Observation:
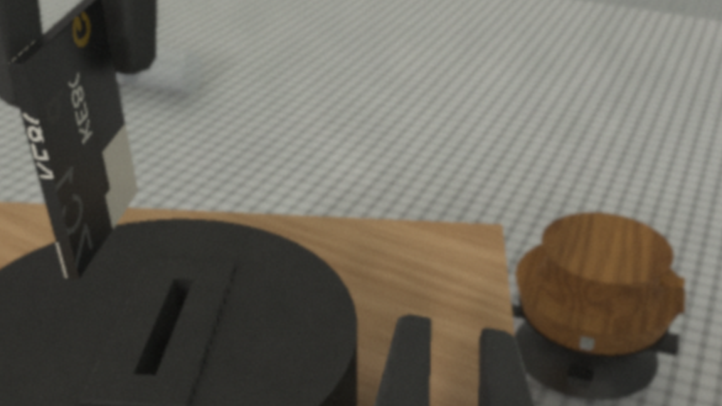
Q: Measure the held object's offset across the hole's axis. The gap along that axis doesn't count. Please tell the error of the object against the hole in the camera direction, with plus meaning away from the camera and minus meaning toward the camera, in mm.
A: +3.3 mm
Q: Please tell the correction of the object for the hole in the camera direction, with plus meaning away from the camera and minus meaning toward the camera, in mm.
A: -3.3 mm
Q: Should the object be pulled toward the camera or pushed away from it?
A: pulled
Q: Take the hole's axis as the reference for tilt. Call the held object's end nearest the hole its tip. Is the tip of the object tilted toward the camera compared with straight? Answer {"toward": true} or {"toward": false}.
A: {"toward": false}
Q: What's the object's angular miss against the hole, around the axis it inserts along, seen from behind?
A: 4 degrees clockwise
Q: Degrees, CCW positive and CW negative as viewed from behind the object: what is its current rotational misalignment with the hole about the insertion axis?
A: -4°
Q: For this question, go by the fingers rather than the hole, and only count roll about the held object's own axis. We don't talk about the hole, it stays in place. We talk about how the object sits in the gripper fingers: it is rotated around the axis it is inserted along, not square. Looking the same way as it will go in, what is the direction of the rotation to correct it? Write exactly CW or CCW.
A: CW
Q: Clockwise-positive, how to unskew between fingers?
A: +23°
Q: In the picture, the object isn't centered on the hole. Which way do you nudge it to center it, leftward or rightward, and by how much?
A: Rightward, 6.5 mm
